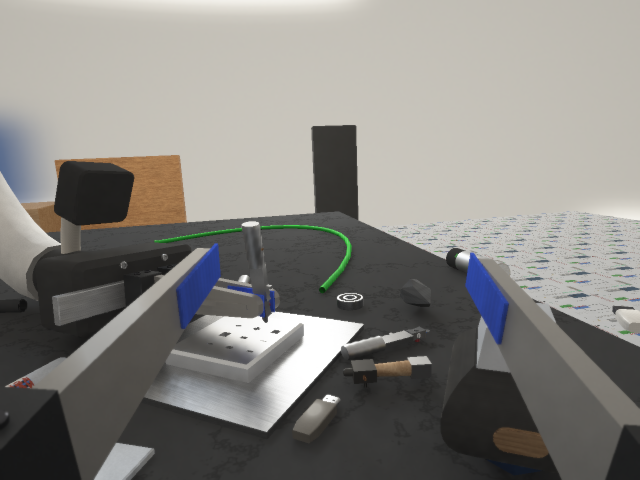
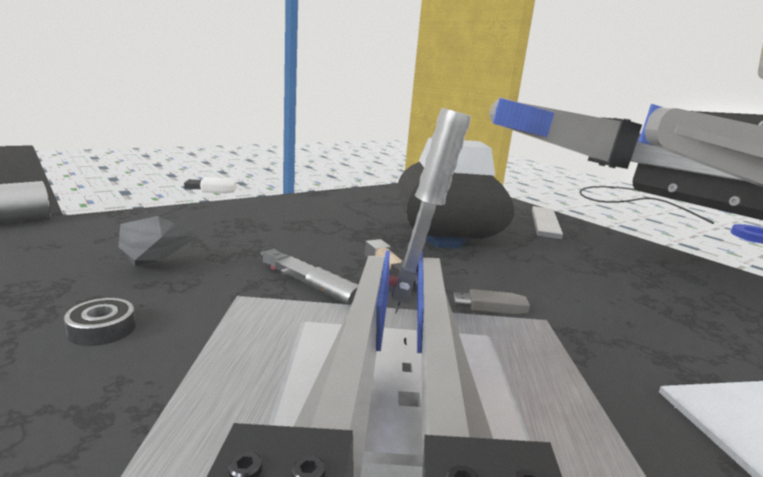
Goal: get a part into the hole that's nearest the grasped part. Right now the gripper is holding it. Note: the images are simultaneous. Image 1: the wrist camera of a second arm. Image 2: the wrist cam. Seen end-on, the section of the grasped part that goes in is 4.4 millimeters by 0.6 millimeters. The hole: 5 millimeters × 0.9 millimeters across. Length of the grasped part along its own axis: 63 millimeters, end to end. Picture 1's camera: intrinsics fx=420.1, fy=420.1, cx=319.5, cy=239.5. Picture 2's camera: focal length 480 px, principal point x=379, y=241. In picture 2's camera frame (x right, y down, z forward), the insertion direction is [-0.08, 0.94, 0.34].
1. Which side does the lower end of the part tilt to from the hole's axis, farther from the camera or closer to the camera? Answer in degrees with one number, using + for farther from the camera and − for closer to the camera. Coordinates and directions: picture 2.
-3

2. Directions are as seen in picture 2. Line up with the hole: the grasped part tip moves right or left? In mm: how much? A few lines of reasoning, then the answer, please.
Lower end at x=395, y=312, hole at x=405, y=341
Gap along the axis ≈ 9.9 mm
Pushed straight in, it lands at x=392, y=340
Its miss has a component of 12.5 px left
Scale that way ≈ 3.12 px/mm
Offset = 12.5 / 3.12 = 4.0 mm
So: 4.0 mm right

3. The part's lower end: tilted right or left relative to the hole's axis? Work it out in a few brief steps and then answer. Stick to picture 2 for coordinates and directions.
Lower end at x=395, y=312
50 mm back along its center line: x=442, y=158
If it were straight, that would be at x=412, y=153
The difference has a component of 30.7 px right
At about 3.58 px/mm, that's 30.7 / 3.58 = 8.6 mm
Its rear end leans asin(8.6 / 50) = 10° that way, so its lower end points left
So: left
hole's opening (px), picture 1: x=263, y=341
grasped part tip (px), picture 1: x=266, y=322
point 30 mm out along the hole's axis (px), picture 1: x=260, y=293
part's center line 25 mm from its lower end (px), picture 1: x=260, y=285
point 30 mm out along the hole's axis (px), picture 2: x=415, y=254
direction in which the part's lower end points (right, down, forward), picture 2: [-0.25, 0.92, 0.31]
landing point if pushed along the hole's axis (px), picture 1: x=267, y=338

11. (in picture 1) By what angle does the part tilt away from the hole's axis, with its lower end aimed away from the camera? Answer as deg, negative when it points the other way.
9

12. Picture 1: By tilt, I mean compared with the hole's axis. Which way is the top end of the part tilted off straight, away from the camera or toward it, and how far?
Toward the camera, 9 degrees
